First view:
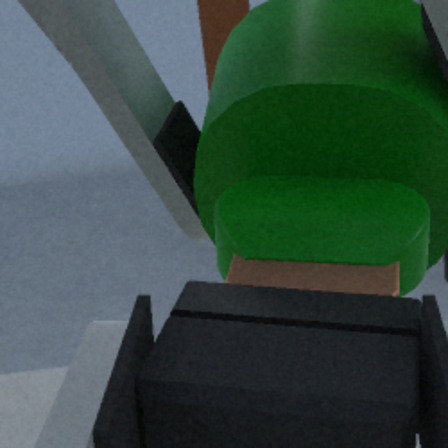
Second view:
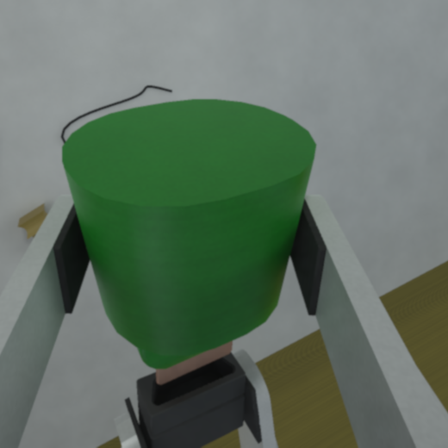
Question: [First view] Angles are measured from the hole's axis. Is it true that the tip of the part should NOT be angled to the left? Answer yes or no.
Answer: no

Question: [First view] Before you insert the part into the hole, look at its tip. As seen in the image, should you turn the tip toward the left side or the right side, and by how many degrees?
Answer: The left side, 3.7 degrees

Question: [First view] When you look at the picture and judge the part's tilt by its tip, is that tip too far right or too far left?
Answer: The tip is too far right.

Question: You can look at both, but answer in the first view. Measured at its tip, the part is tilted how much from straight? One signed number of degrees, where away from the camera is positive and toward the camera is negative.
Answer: +4.6°

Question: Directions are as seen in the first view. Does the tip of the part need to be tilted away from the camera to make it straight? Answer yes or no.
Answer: no

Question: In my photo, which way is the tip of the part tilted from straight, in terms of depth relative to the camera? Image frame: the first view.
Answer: Away from the camera
